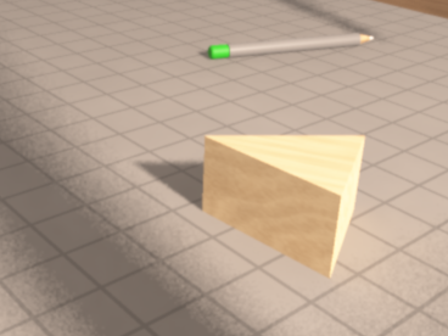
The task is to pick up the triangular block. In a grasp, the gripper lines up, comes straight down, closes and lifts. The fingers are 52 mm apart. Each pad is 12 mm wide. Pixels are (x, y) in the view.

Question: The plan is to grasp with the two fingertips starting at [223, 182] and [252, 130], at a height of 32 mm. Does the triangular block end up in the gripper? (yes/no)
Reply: yes
